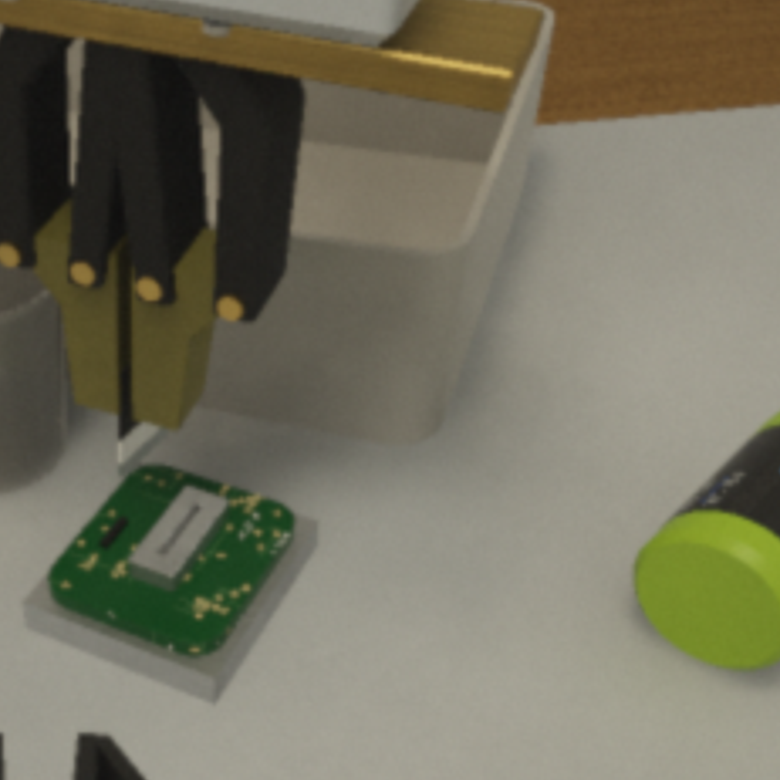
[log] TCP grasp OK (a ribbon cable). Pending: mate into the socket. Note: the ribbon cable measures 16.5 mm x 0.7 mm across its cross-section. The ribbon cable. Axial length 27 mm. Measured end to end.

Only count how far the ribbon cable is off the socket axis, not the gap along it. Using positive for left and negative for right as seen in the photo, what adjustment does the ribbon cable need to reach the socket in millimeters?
-7.3 mm
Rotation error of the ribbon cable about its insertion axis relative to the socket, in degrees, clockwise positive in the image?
+6
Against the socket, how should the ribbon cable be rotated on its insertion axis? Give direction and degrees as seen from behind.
Anticlockwise 6°
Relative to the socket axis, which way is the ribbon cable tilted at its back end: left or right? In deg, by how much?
2° right
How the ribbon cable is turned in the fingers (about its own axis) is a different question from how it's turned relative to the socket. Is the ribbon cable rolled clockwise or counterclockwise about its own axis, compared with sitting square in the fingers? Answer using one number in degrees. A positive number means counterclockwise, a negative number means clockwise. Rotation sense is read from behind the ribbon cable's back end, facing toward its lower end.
-12
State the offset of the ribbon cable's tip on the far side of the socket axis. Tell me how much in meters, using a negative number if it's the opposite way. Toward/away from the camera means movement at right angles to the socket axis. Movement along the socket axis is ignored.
+0.0045
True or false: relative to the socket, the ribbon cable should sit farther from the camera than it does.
False
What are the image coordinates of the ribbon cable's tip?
[142, 456]
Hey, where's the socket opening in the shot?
[179, 528]
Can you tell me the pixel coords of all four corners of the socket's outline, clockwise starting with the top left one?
[194, 503], [201, 505], [164, 554], [157, 552]
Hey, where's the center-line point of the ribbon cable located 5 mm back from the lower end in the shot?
[143, 438]
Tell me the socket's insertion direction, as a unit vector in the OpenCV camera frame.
[0.06, 0.72, 0.69]
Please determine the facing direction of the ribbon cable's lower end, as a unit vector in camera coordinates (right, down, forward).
[0.01, 0.70, 0.71]
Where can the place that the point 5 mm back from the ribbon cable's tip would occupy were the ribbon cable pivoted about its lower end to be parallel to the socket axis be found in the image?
[141, 438]
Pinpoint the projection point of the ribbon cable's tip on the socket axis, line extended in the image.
[178, 469]
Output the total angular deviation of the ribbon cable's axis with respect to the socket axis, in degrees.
3
